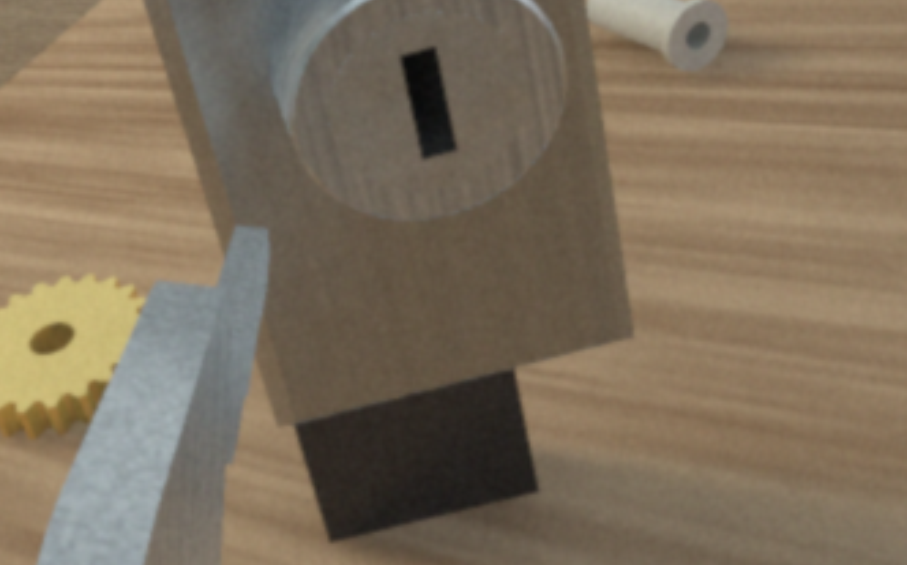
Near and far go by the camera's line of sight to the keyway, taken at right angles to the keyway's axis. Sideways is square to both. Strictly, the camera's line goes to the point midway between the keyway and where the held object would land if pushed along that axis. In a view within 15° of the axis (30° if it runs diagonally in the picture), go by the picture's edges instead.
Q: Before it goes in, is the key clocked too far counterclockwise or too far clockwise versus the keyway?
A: clockwise

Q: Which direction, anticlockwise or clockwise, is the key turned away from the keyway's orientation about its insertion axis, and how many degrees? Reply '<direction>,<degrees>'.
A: clockwise,17.1

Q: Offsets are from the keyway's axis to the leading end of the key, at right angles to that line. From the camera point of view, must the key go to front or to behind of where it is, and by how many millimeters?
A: To front, 7.2 mm

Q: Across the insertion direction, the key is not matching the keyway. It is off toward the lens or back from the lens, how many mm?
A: Back from the lens, 7.2 mm.

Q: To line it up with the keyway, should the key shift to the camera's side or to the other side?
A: the camera's side

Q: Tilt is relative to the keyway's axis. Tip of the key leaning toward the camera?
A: No

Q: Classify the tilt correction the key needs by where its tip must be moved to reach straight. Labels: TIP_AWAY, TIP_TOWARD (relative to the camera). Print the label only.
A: TIP_TOWARD

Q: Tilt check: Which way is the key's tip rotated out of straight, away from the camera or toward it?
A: The tip is rotated 15.3° away from the camera.

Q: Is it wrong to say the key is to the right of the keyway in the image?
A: Yes

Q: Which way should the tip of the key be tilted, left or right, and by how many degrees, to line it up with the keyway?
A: Left, 9.6 degrees
